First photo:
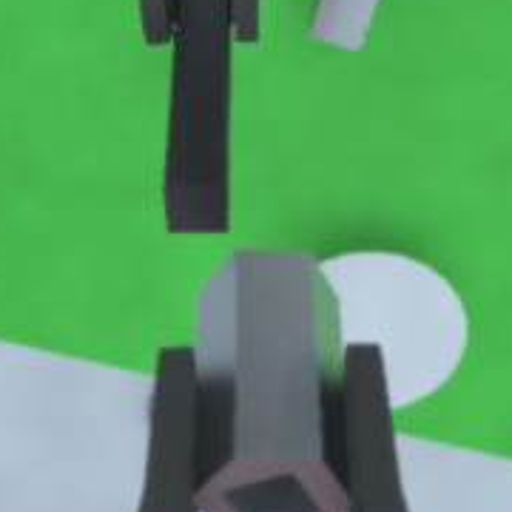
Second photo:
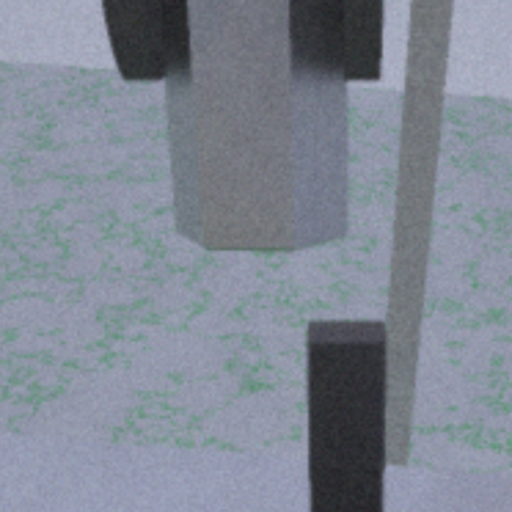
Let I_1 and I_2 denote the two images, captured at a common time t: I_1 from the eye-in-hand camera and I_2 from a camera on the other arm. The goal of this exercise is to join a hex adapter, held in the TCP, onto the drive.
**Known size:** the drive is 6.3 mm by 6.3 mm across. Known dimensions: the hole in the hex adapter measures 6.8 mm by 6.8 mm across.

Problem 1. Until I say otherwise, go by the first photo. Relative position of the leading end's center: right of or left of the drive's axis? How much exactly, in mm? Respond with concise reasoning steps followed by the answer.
Leading end at [268, 293], drive at [196, 209]
Gap along the axis ≈ 6.2 mm
Pushed straight on, it lands at [267, 250]
Its miss has a component of 71.3 px right
Scale that way ≈ 9.84 px/mm
Offset = 71.3 / 9.84 = 7.2 mm
So: Right, 7.2 mm
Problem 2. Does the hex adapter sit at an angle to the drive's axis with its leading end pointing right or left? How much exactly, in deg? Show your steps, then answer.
Leading end at [268, 293]
20 mm back along its center line: [271, 453]
If it were straight, that would be at [271, 453]
The difference has a component of 0.0 px left
At about 11.31 px/mm, that's 0.0 / 11.31 = 0.0 mm
Its tail end leans asin(0.0 / 20) = 0° that way
So: 0°
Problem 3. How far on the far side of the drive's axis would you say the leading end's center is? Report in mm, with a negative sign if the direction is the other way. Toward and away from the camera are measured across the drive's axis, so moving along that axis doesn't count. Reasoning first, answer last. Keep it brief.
The first photo: leading end at [268, 293], drive at [196, 209]
The second photo: leading end at [261, 236], drive at [346, 331]
Let g be the gap along the axis, d the offset away from the first photo's camera, and s the offset to the right in the first photo
s ≈ 7.2 mm
In the first photo it looks 7.9 mm out along the axis: 0.65 g + 0.76 d - 0.04 s = 7.9
In the second photo it looks 7.5 mm out along the axis: 0.97 g + 0.26 d + 0.01 s = 7.5
Solving: g = 6.2 mm, d = 5.5 mm
So: +5.5
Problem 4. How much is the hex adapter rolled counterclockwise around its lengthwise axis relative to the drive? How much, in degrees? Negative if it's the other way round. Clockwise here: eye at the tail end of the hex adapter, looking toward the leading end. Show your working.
Across its leading end, its midline runs from [213, 312] to [325, 273]
Matched to the drive, that would run from [206, 294] to [330, 292]
So it's rolled about 25° counterclockwise
So: +25
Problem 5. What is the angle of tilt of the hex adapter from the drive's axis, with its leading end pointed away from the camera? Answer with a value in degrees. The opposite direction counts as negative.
0
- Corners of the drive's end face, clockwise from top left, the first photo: [162, 185], [227, 184], [229, 232], [167, 234]
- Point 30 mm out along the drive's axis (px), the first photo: [186, 450]
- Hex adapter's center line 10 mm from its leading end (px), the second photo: [256, 99]
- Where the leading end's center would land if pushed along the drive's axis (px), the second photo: [264, 313]
